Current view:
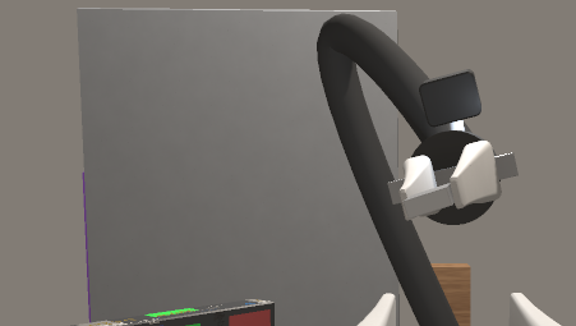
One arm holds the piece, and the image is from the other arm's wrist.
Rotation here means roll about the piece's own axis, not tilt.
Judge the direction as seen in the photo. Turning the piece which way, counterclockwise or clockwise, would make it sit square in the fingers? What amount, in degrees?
clockwise, 5°
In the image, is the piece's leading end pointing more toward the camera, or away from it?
toward
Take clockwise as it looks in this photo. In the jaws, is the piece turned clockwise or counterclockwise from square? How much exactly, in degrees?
counterclockwise, 5°
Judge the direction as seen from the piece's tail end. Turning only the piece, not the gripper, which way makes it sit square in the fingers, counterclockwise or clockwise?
counterclockwise
